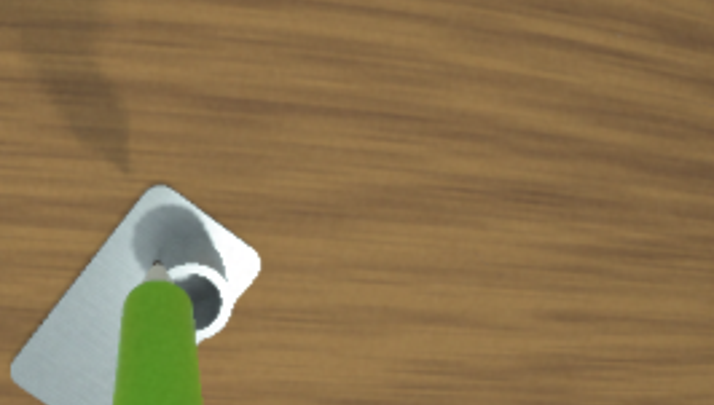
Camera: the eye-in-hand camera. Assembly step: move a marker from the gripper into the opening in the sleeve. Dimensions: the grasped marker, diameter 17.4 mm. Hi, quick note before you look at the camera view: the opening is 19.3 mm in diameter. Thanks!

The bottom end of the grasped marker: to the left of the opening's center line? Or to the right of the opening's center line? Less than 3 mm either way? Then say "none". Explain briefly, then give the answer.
Leading end at [157, 262], opening at [191, 303]
Gap along the axis ≈ 10.0 mm
Pushed straight in, it lands at [157, 251]
Its miss has a component of 30.6 px left
Scale that way ≈ 3.32 px/mm
Offset = 30.6 / 3.32 = 9.2 mm
So: left
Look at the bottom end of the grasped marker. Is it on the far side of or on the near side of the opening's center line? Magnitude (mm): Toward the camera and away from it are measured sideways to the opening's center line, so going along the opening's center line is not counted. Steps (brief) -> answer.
Leading end at [157, 262], opening at [191, 303]
Gap along the axis ≈ 10.0 mm
Pushed straight in, it lands at [157, 251]
Its miss has a component of 53.5 px to the near side
Scale that way ≈ 3.11 px/mm
Offset = 53.5 / 3.11 = 17.2 mm
So: 17.2 mm to the near side
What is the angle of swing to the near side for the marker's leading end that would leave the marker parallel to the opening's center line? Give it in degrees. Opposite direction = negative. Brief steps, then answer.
If it were straight, the marker would be seen about 19° from end-on
It's seen about 19° from end-on
Its rear end leans 19 - 19 = 0°
So: 0
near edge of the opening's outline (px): [189, 273]
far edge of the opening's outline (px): [192, 331]
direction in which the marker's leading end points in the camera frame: [0.00, -0.32, 0.95]
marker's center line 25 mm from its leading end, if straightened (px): [157, 293]
